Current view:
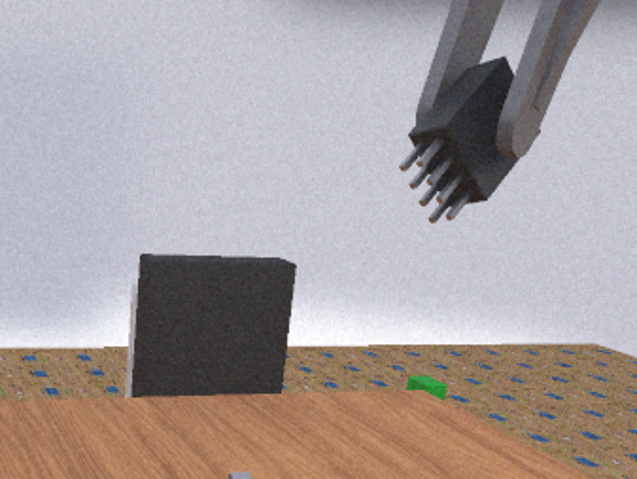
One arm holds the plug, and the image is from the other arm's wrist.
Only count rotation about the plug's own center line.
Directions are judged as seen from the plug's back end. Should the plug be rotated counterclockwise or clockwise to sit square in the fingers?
counterclockwise
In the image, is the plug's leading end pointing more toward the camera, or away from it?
toward
